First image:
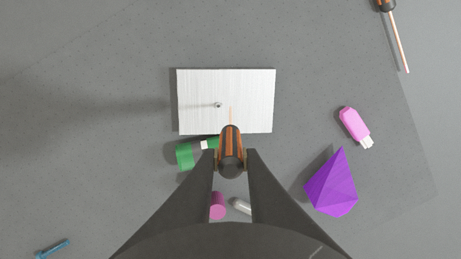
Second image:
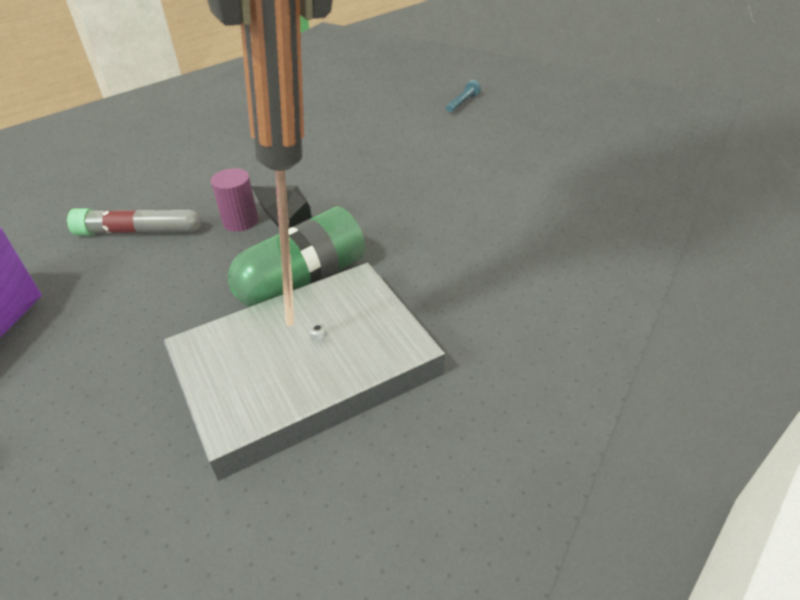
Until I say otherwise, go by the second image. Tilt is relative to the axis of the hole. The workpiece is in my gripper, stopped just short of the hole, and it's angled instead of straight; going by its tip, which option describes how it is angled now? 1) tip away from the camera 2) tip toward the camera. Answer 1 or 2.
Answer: 2
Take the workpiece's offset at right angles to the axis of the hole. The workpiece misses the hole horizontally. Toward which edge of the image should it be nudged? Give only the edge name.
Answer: right
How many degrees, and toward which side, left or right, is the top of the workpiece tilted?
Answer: 6 degrees, right
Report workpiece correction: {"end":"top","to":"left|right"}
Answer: {"end":"top","to":"left"}
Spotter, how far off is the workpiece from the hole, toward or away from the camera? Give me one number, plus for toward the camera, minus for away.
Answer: +4.3 mm
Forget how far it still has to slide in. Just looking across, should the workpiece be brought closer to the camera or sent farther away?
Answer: farther away
